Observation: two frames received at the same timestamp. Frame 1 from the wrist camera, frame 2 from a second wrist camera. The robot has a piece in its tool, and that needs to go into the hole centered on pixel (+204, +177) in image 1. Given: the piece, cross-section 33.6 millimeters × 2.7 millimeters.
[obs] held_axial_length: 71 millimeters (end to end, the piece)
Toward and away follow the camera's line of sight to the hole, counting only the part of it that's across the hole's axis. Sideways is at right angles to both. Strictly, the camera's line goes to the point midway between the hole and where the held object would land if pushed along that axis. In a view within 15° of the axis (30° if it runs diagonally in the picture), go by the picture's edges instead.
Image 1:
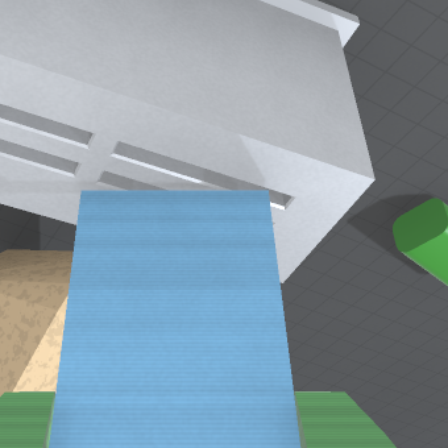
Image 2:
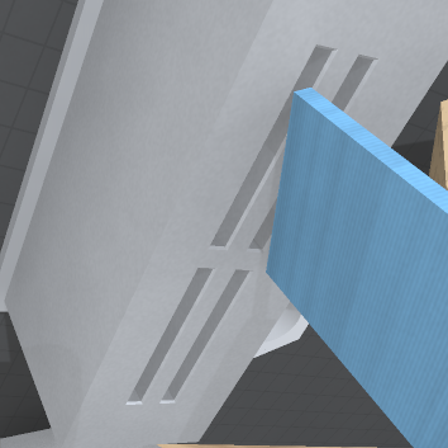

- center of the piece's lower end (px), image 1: [174, 194]
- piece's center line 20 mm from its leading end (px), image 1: [174, 287]
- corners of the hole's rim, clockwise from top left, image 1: [119, 143], [292, 198], [284, 208], [112, 154]
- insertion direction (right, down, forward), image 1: [0.02, -0.68, 0.74]
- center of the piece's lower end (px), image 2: [285, 188]
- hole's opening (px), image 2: [267, 158]
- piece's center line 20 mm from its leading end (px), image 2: [364, 266]
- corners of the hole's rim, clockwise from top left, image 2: [317, 48], [334, 51], [226, 248], [211, 247]
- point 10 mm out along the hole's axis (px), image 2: [302, 194]
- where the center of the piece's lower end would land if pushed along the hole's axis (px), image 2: [279, 182]
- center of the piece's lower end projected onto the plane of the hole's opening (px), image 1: [175, 187]
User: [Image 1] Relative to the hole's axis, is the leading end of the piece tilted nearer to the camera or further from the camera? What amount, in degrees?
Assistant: 0.6 degrees nearer
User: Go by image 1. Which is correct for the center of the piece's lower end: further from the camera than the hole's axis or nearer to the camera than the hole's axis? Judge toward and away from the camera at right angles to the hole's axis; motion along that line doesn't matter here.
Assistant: further
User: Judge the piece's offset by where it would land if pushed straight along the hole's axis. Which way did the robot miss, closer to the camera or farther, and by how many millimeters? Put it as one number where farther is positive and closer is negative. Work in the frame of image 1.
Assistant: +2.9 mm
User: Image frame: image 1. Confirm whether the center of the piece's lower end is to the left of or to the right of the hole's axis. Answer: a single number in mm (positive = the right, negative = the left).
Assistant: -5.4
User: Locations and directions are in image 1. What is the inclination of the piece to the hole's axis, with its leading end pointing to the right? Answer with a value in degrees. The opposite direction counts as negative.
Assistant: -1.3
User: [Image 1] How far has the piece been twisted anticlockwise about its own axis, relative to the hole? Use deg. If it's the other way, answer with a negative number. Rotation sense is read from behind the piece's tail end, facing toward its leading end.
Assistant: 22.9
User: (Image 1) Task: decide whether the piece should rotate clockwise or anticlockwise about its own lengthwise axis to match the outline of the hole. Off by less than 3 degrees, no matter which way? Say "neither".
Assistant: clockwise
